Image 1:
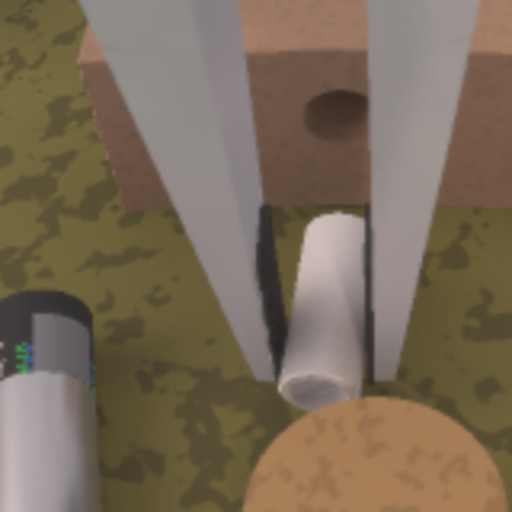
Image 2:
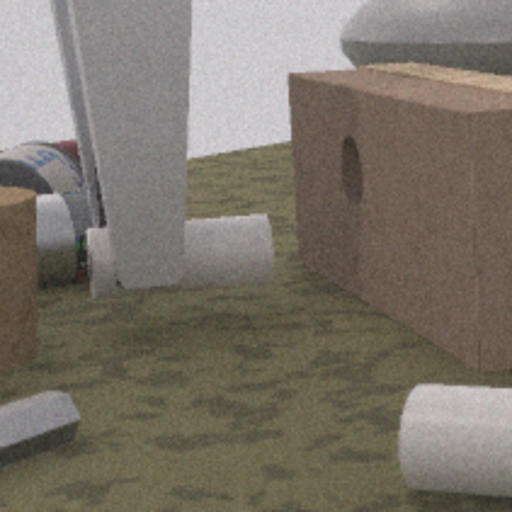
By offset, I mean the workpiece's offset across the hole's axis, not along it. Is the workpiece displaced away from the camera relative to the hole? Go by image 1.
Yes
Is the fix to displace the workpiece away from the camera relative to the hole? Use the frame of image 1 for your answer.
No
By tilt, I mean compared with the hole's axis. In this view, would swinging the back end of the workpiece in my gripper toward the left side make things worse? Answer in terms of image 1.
Yes
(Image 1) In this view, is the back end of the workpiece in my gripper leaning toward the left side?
Yes
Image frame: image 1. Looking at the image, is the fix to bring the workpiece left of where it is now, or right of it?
The fix is to bring it left.
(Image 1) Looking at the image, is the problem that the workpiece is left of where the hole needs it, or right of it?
It's right of it.
